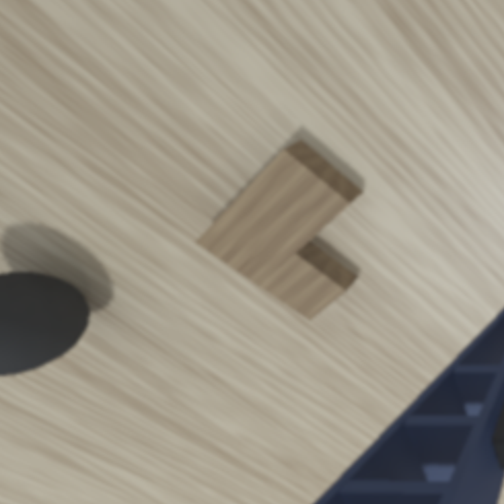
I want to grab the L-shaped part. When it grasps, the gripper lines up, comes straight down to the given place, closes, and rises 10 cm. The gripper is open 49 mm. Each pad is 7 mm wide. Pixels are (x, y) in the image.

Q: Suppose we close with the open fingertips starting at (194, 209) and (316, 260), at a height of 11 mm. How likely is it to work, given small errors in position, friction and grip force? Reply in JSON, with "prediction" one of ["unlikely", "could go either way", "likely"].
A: {"prediction": "could go either way"}
